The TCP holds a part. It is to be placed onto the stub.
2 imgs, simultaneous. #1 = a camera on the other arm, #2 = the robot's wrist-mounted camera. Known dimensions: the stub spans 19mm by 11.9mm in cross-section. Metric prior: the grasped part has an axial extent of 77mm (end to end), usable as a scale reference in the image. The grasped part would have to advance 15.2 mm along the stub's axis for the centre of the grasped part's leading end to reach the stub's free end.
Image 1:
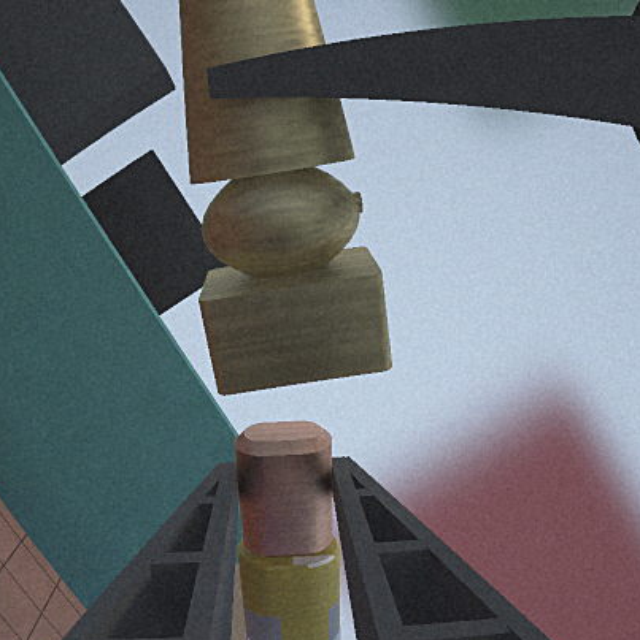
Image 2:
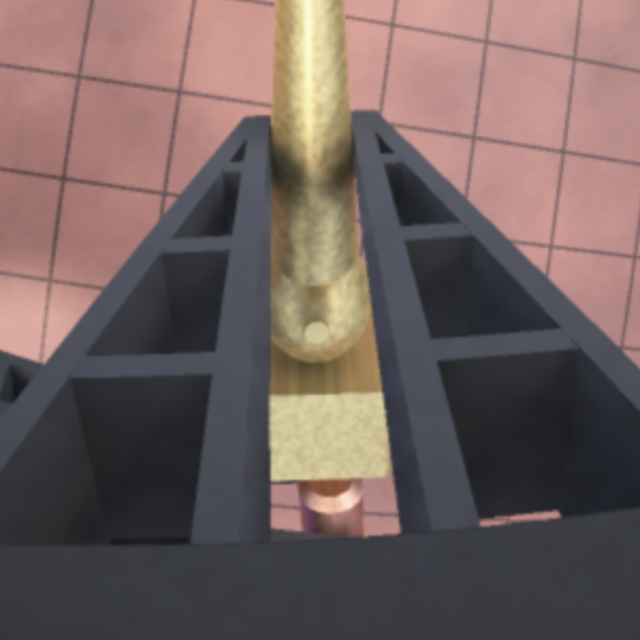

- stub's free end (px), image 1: (282, 430)
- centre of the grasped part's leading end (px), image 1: (302, 360)
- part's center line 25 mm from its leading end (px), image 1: (281, 225)
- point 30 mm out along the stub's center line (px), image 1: (275, 280)
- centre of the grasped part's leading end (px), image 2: (317, 425)
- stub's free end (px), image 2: (329, 467)
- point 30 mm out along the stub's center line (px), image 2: (322, 342)
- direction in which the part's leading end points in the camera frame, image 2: [0.00, 0.94, 0.35]
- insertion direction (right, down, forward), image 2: [0.02, 0.89, 0.46]
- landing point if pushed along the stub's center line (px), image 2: (321, 484)
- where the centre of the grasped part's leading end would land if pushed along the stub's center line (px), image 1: (304, 433)

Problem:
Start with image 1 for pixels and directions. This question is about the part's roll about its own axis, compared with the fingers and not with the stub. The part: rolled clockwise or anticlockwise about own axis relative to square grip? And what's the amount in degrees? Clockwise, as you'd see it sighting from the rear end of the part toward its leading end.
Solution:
0.1° anticlockwise

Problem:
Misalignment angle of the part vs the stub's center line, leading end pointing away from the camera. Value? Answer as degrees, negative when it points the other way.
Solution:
-1.7

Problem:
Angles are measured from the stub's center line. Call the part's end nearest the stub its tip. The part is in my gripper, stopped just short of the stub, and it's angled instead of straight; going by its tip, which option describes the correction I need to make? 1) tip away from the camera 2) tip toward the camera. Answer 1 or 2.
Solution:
1

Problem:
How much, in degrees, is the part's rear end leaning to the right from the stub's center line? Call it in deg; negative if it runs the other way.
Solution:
-6.8

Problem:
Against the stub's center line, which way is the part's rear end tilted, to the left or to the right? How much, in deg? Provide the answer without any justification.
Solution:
6.8° left

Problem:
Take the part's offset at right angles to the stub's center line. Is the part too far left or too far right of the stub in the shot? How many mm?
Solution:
Right, 4.3 mm

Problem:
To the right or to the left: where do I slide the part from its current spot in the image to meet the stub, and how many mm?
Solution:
To the left, 4.3 mm

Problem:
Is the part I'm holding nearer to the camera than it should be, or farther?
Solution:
It's nearer than it should be.

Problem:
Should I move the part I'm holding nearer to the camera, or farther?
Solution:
I should move it farther.

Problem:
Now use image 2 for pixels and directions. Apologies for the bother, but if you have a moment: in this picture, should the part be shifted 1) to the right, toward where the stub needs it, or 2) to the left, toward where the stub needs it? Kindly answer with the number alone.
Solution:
1

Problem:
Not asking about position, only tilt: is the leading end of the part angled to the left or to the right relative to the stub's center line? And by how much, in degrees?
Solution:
1.8° left

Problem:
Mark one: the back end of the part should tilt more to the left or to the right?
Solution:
left
